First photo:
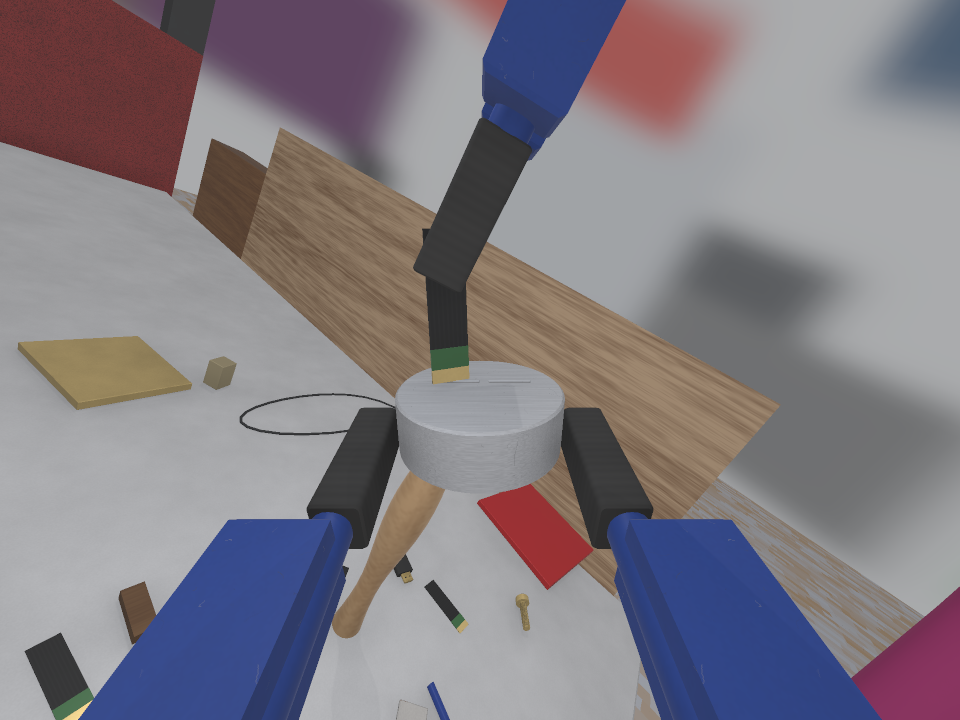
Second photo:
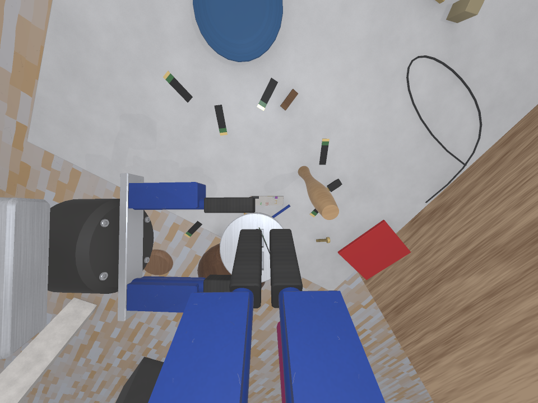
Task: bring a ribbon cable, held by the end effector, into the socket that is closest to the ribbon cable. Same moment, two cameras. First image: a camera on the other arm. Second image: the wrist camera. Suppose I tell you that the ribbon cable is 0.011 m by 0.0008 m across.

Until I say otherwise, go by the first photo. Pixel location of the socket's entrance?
(458, 381)

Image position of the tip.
(451, 381)

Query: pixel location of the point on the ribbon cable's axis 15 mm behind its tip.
(448, 330)

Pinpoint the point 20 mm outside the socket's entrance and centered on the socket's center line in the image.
(456, 313)

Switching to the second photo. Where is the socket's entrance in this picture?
(262, 238)

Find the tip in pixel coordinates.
(262, 235)

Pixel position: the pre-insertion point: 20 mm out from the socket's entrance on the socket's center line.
(261, 243)

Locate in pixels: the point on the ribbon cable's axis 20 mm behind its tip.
(263, 239)

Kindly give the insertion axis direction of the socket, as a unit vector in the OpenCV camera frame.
[-0.02, 0.03, 1.00]

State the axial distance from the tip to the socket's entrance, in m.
0.000

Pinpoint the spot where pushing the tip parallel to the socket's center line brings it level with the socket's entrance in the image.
(262, 235)

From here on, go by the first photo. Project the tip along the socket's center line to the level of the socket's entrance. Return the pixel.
(451, 381)

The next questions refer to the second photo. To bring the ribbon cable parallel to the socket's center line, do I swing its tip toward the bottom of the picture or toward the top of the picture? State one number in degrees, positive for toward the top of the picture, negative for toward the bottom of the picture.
1

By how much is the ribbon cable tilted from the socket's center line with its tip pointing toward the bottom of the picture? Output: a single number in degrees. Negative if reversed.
1

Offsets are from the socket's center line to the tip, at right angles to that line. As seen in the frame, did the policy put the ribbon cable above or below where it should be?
Above

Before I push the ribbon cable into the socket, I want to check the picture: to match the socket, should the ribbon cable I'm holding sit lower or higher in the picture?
lower

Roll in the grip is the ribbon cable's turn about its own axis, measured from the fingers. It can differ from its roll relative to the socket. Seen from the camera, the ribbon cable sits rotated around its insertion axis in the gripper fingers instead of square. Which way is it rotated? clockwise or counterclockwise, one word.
counterclockwise

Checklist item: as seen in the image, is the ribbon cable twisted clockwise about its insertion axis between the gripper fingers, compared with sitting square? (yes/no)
No

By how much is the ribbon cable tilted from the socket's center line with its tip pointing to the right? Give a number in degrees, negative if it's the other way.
-3

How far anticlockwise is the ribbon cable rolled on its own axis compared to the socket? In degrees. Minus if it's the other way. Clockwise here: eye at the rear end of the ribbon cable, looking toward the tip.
23
